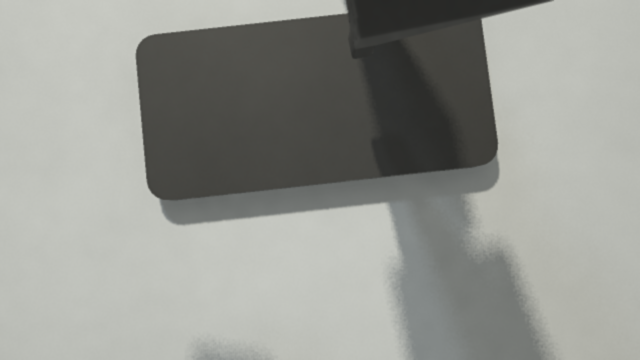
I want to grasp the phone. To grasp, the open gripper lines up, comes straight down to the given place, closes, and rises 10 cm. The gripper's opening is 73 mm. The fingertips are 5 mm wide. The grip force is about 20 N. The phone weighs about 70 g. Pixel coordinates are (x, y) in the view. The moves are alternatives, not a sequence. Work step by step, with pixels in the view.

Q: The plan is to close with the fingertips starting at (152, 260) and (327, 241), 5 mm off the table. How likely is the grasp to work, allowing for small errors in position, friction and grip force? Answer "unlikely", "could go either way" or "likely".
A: Way in: clear.
Between the pads: nothing. They close 22 mm to the side of it.
Answer: unlikely

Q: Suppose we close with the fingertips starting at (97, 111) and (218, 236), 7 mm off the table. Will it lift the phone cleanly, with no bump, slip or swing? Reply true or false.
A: Way in: clear.
The fingers overlap it by 2 mm from their tips.
They meet a corner or a slope.
That's too steep for friction to hold.
Answer: false
